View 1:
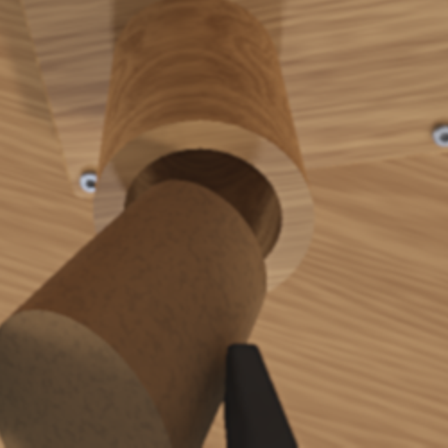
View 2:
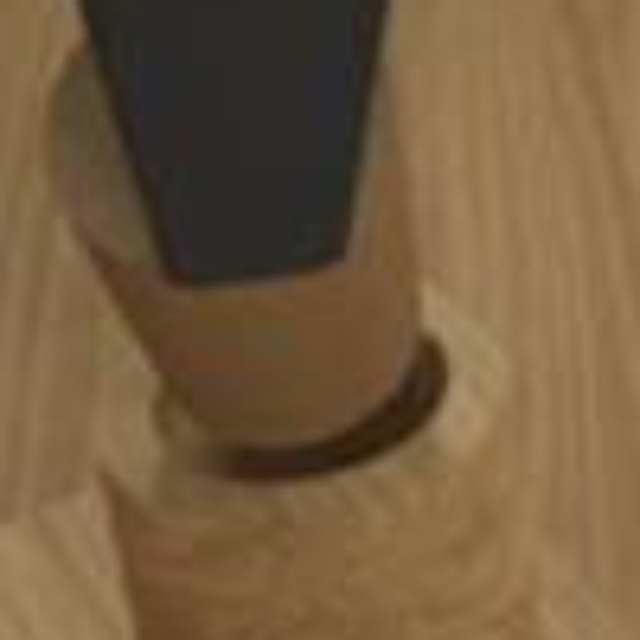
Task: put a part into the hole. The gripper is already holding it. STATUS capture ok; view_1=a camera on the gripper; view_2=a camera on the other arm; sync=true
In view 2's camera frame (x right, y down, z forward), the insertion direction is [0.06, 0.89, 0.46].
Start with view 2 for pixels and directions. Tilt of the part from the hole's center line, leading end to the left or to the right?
right
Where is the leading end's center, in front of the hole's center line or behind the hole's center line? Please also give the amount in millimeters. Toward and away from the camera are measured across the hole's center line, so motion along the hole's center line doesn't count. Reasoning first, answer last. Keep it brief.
View 2: leading end at (288, 323), hole at (302, 391)
View 1: leading end at (195, 254), hole at (202, 216)
Let g be the gap along the axis, d the offset away from view 2's camera, and s the offset to the right in view 2
s ≈ -0.2 mm
In view 2 it looks 5.8 mm out along the axis: 0.82 g + 0.57 d = 5.8
In view 1 it looks -1.3 mm across the axis (right is positive): 0.99 d - 0.15 s = -1.3
Solving: g = 8.0 mm, d = -1.3 mm
Answer: 1.3 mm in front
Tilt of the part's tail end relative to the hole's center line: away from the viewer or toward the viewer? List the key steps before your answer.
If it were straight, the part would be seen about 57° from end-on
It's seen about 30° from end-on
Its tail end leans 57 - 30 = 27° toward the viewer, so its leading end points away from the viewer
Answer: toward
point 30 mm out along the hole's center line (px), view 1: (211, 402)
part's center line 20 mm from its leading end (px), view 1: (130, 346)
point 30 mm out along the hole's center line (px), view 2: (252, 89)
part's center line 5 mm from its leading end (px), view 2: (278, 295)
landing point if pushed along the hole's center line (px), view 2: (301, 400)
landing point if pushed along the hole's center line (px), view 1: (194, 214)
